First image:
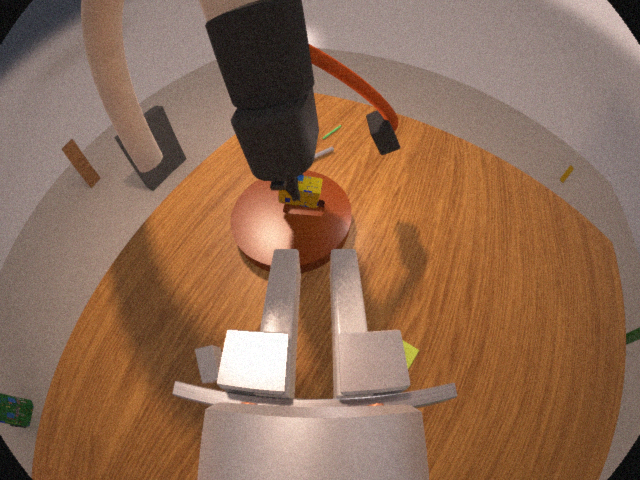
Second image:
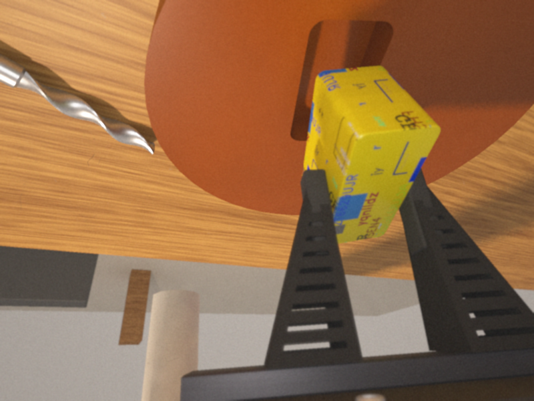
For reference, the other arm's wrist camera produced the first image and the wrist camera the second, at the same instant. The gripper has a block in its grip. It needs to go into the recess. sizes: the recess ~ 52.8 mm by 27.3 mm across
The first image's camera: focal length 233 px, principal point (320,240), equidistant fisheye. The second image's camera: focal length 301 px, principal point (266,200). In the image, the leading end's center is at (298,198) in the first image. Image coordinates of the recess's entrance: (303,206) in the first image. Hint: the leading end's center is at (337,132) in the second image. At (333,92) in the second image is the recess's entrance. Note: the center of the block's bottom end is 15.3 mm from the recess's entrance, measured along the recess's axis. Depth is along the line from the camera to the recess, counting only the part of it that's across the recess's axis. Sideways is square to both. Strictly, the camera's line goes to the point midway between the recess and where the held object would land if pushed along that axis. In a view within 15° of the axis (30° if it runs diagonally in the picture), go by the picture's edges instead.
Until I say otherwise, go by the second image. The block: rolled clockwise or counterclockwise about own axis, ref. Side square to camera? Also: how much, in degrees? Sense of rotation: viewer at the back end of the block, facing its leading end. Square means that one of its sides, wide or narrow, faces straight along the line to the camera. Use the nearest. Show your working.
Across its leading end, its midline runs from (307,136) to (366,129)
Square to the camera, that would run from (310,149) to (366,115)
So it's rolled about 33° clockwise
Answer: 33° clockwise
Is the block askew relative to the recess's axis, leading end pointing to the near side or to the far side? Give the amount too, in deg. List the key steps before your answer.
Leading end at (337,132)
30 mm back along its center line: (371,192)
If it were straight, that would be at (355,203)
The difference has a component of 4.7 px to the near side
At about 1.55 px/mm, that's 4.7 / 1.55 = 3.0 mm
Its back end leans asin(3.0 / 30) = 6° that way, so its leading end points to the far side
Answer: 6° to the far side
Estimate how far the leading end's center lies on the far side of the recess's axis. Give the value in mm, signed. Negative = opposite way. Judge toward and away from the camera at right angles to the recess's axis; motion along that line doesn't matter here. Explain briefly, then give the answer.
The second image: leading end at (337,132), recess at (333,92)
The first image: leading end at (298,198), recess at (303,206)
Let g be the gap along the axis, d the offset away from the second image's camera, and s the offset to the right in the second image
s ≈ -2.5 mm
In the second image it looks 13.9 mm out along the axis: 0.67 g + 0.74 d + 0.01 s = 13.9
In the first image it looks -5.3 mm across the axis (right is positive): -0.98 d + 0.21 s = -5.3
Solving: g = 15.4 mm, d = 4.9 mm
Answer: 4.9
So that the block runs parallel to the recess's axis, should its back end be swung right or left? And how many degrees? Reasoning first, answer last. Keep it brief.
Leading end at (337,132)
30 mm back along its center line: (371,192)
If it were straight, that would be at (355,203)
The difference has a component of 17.5 px right
At about 3.39 px/mm, that's 17.5 / 3.39 = 5.2 mm
Its back end leans asin(5.2 / 30) = 10° that way, so its leading end points left
Answer: 10° left
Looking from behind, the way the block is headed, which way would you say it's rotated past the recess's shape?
Counterclockwise.
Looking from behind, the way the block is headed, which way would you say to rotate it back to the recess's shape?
Clockwise.
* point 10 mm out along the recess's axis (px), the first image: (303,201)
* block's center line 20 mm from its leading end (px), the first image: (299,188)
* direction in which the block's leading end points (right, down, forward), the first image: [-0.14, 0.40, 0.91]
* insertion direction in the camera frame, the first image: [0.01, 0.52, 0.85]
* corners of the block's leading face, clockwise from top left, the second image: (316,70), (387,64), (351,176), (300,182)
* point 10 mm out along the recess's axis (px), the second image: (338,111)
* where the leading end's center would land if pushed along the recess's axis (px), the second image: (329,104)
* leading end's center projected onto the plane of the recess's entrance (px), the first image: (299,205)
